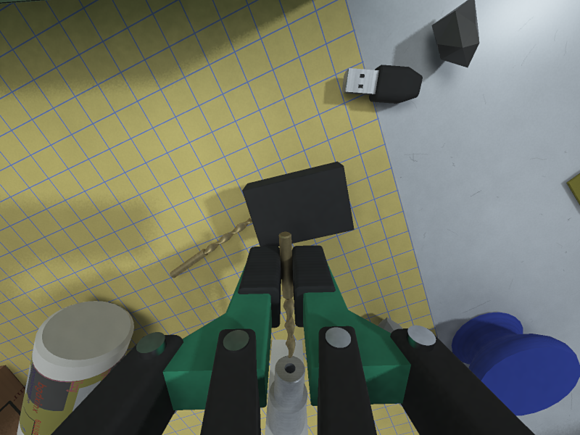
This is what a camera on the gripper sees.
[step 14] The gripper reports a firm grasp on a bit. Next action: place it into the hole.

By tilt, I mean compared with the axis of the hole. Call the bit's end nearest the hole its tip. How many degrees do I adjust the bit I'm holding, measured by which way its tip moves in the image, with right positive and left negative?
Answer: -4°

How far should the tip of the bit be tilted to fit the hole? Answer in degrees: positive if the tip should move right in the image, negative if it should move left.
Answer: -4°

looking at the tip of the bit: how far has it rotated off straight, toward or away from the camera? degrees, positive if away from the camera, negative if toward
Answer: +5°

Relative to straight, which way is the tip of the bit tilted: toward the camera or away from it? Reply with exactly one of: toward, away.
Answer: away
